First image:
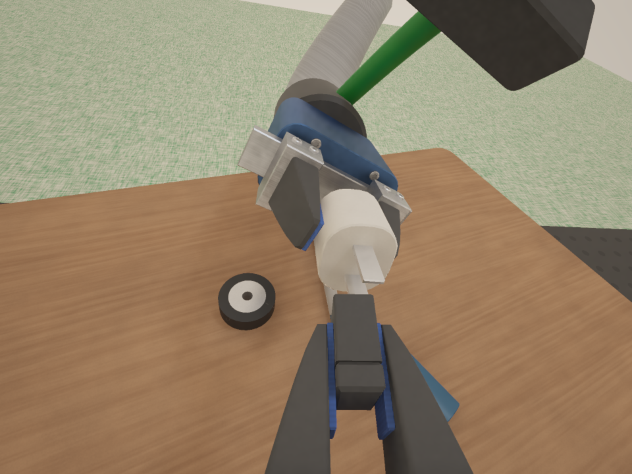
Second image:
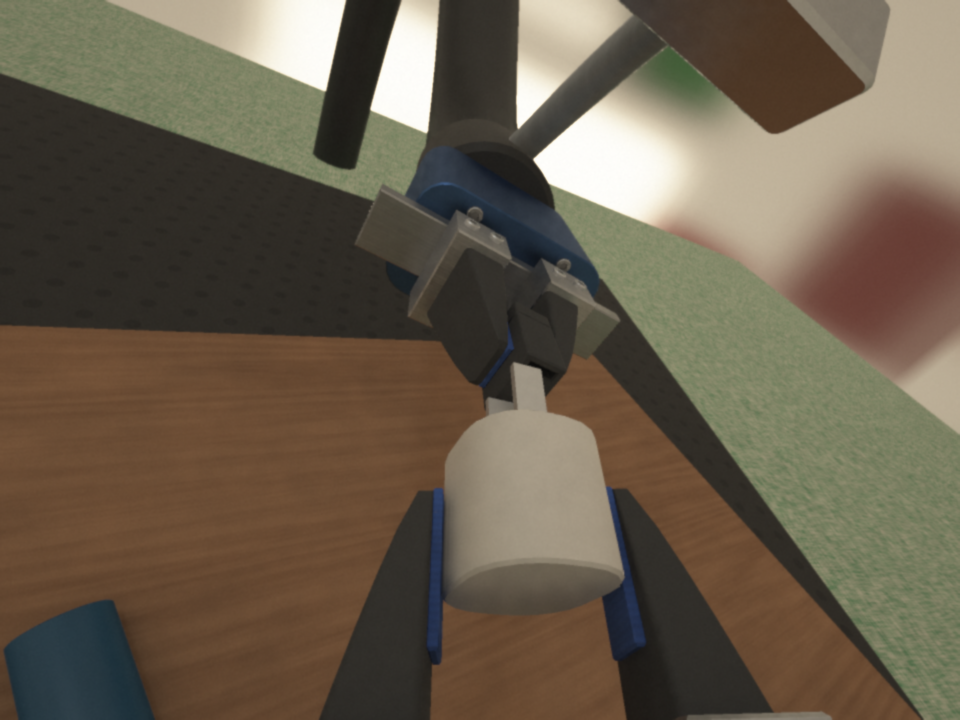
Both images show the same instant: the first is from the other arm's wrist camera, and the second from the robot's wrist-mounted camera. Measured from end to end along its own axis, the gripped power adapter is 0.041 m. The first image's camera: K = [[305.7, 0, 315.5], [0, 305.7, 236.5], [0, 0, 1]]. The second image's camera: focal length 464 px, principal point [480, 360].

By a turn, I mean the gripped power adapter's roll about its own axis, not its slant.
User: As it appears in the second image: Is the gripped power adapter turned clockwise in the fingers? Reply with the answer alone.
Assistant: yes
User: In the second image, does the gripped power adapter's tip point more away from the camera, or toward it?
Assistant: away
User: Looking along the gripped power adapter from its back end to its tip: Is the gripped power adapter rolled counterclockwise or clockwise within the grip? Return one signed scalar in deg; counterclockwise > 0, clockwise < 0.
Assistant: -21
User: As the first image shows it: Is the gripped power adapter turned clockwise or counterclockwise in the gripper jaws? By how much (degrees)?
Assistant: counterclockwise, 21°
